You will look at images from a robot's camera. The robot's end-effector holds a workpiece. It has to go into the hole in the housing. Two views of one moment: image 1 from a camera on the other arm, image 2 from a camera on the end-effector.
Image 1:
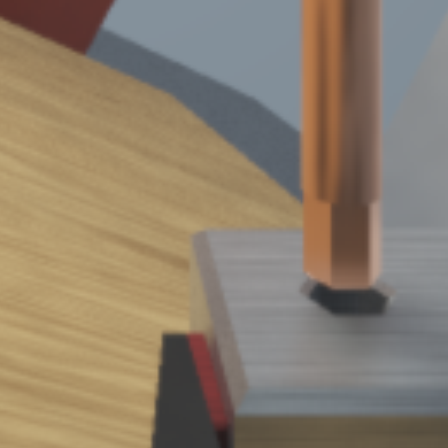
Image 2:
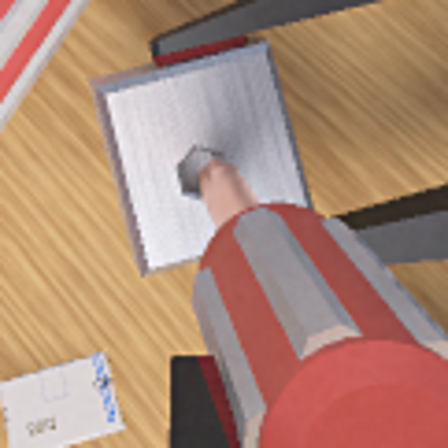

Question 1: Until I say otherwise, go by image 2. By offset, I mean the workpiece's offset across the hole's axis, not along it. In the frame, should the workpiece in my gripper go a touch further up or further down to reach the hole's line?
up

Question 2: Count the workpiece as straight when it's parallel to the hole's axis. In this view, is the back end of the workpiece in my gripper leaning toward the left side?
Yes

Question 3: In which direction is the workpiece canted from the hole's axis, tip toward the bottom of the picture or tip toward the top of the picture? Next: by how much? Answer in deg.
up, 1°

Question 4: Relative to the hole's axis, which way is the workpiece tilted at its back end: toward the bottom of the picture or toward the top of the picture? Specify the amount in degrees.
down, 1°
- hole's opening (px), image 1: [347, 291]
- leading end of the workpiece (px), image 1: [342, 276]
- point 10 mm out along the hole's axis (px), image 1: [349, 209]
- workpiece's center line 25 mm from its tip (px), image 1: [341, 63]
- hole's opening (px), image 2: [203, 174]
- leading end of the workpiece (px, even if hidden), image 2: [218, 180]
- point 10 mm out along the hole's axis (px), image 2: [212, 183]
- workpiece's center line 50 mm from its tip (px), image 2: [254, 244]
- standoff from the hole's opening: 3.1 mm
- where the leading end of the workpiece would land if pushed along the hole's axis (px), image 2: [215, 177]
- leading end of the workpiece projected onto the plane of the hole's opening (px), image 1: [341, 301]
